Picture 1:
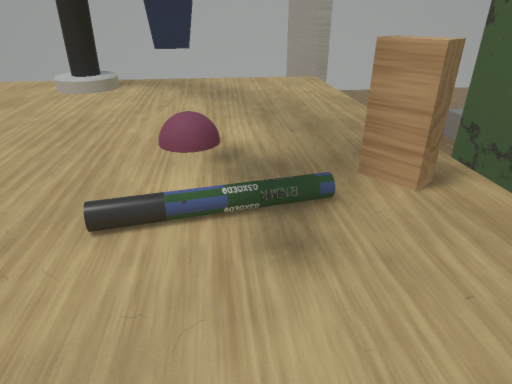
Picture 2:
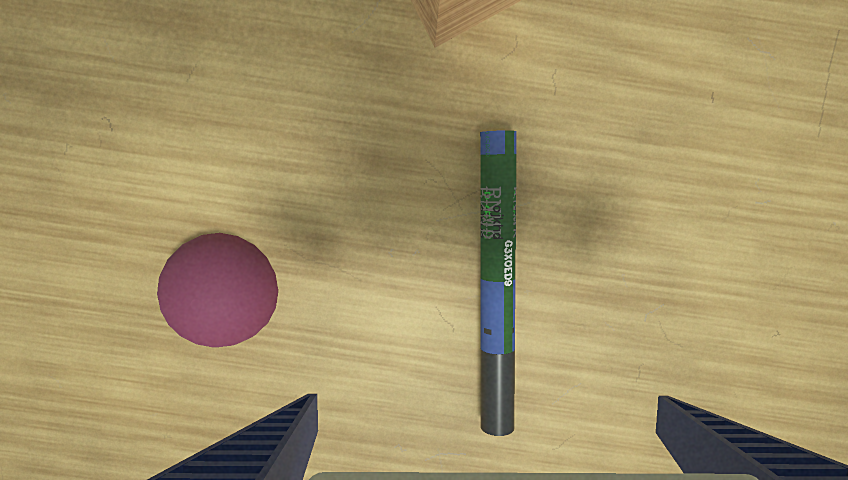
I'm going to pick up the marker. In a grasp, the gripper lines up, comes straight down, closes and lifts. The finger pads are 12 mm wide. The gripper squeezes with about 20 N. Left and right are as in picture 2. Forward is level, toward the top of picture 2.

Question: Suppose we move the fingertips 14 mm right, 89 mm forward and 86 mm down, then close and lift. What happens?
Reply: It's held firmly, and lifts cleanly.

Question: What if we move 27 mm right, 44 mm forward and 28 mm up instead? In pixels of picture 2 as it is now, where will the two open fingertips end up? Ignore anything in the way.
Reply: (399, 297) and (833, 300)

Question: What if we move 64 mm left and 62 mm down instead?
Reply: (195, 342) and (440, 344)

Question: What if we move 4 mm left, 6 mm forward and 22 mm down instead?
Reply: (318, 365) and (617, 366)

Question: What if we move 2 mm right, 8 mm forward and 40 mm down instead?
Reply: (342, 342) and (615, 344)
